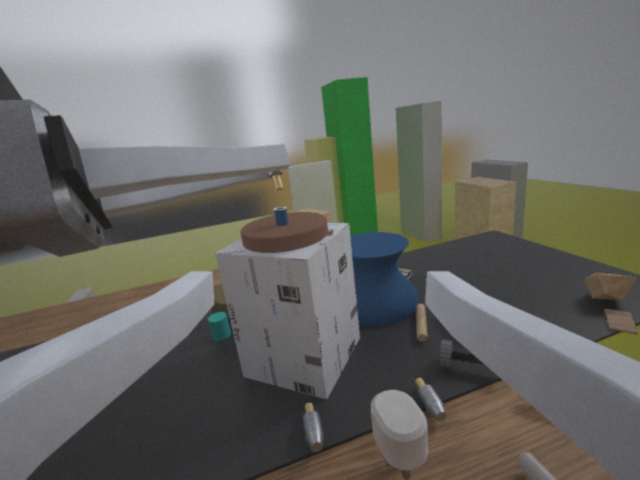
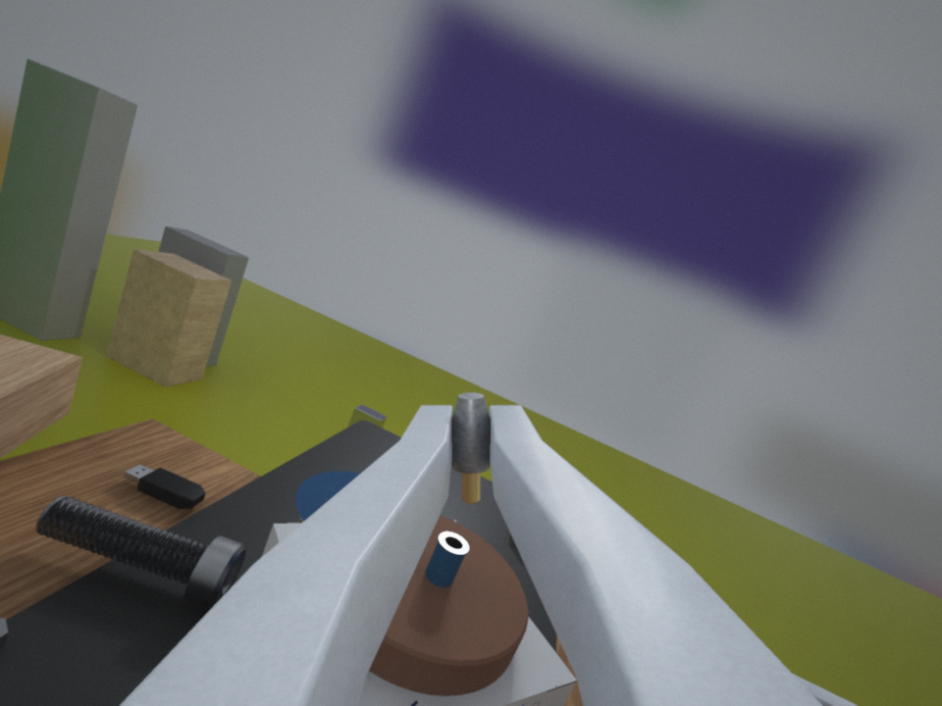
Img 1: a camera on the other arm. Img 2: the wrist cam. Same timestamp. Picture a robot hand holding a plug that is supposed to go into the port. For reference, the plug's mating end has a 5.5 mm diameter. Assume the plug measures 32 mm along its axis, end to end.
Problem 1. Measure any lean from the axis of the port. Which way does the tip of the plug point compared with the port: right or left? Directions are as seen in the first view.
Right
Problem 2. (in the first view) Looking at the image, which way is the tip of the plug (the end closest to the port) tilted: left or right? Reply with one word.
right
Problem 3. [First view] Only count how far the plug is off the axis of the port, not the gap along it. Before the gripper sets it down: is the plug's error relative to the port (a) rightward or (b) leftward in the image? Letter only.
a
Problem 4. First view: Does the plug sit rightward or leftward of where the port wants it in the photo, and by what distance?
Rightward, 1.9 mm
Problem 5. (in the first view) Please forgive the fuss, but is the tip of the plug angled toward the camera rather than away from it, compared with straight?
Yes
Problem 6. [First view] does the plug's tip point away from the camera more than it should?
no
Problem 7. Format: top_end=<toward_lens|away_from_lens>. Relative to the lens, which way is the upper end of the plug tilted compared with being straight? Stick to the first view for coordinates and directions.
top_end=away_from_lens
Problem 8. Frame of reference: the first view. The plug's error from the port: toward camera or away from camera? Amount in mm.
Away from camera, 0.8 mm.
